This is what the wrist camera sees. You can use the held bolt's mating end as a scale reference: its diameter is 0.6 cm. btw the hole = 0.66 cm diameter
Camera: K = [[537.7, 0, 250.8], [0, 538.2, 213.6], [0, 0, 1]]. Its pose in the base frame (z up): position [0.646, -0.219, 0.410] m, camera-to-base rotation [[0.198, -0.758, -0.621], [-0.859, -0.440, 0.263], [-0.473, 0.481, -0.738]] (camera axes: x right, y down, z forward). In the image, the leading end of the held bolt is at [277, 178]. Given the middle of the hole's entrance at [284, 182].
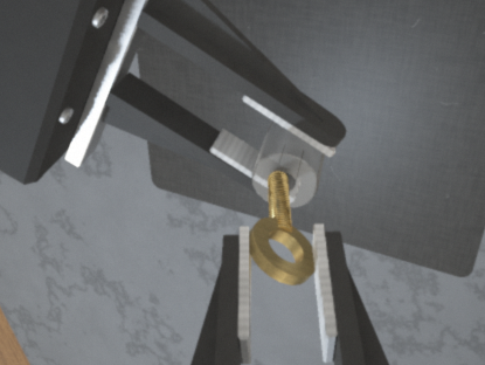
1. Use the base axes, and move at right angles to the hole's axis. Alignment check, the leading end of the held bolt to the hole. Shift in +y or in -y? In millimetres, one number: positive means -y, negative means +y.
2.1
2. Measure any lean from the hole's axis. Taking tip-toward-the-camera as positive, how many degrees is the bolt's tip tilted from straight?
-4 degrees
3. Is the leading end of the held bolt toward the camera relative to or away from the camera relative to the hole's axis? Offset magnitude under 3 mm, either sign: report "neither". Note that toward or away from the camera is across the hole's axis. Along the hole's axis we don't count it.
neither
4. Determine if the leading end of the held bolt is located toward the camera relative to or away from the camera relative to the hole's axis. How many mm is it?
Toward, 1.2 mm
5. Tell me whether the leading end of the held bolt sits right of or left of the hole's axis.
Left
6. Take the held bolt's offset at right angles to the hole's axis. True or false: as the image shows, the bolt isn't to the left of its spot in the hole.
False
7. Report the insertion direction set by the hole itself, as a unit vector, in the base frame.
[0.08, 0.29, -0.95]
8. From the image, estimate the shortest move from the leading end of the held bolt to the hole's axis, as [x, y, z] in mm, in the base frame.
[-1.2, -2.1, -0.7]
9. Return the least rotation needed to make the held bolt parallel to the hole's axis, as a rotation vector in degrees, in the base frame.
[-12, -3, -2]
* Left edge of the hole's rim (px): [273, 179]
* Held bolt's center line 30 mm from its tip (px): [282, 250]
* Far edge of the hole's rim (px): [281, 190]
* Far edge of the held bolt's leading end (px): [275, 186]
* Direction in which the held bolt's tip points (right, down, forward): [0.00, -0.65, 0.76]
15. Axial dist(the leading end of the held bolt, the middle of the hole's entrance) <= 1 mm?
Yes
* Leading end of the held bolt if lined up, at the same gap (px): [284, 183]
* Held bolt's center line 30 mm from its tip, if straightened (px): [256, 250]
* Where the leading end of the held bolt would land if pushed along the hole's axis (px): [278, 177]
